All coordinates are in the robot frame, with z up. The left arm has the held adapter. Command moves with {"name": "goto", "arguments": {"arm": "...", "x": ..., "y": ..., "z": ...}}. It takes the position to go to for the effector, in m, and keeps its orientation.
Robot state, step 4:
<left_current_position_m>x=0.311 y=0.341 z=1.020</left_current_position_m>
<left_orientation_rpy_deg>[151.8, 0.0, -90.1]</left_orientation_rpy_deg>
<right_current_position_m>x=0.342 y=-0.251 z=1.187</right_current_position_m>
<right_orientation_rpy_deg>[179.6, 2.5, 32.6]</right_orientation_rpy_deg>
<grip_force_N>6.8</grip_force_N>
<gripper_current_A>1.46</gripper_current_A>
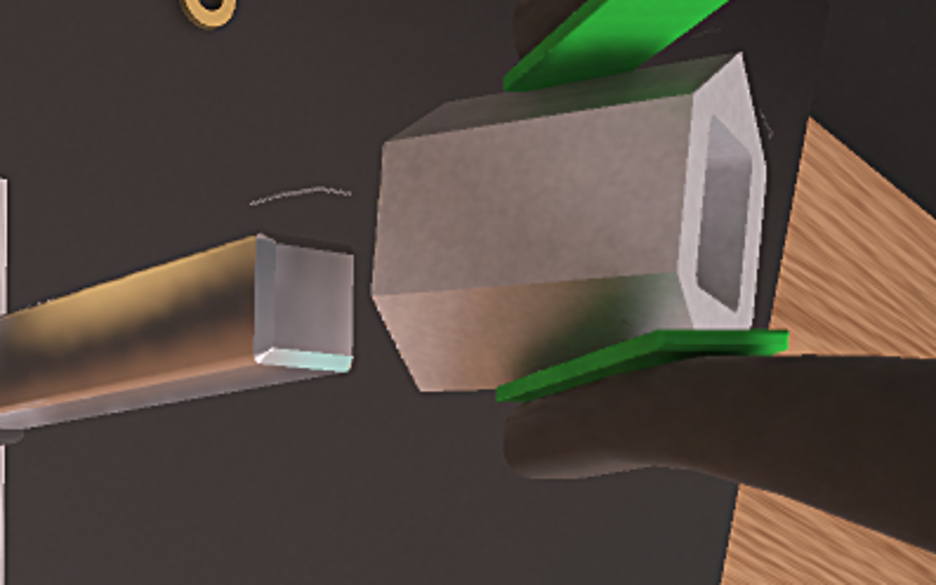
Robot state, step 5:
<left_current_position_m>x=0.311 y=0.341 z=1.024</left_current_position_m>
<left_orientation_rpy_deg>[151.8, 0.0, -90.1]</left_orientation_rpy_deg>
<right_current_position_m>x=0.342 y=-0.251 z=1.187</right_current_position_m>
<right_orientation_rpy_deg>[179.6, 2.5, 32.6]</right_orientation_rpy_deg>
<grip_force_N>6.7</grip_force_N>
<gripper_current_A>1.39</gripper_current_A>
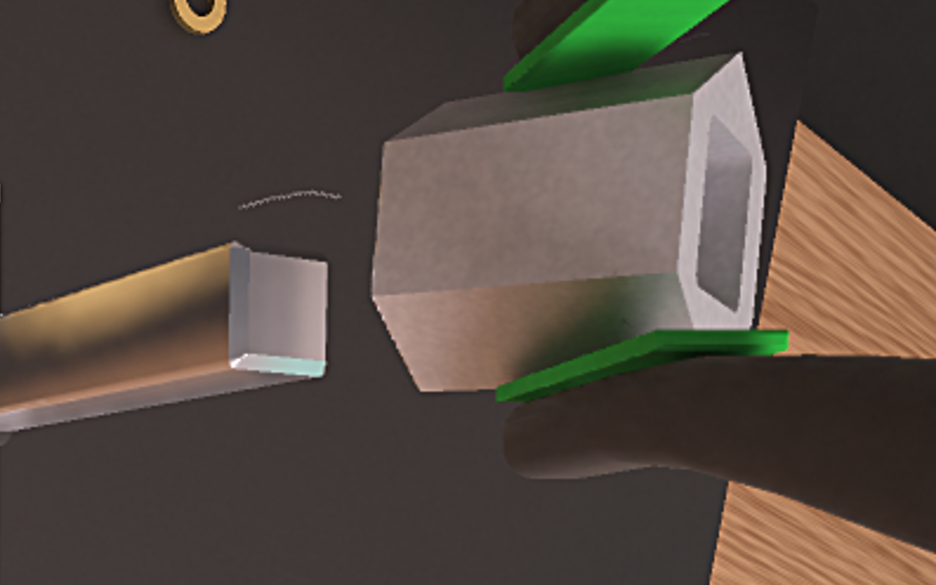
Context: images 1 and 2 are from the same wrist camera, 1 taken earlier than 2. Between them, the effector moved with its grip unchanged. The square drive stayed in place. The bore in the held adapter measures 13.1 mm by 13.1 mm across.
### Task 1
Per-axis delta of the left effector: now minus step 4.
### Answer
x=0.000 y=0.000 z=0.004

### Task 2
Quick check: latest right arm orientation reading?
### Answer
[179.6, 2.5, 32.6]

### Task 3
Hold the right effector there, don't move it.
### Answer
{"name": "goto", "arguments": {"arm": "right", "x": 0.342, "y": -0.251, "z": 1.187}}
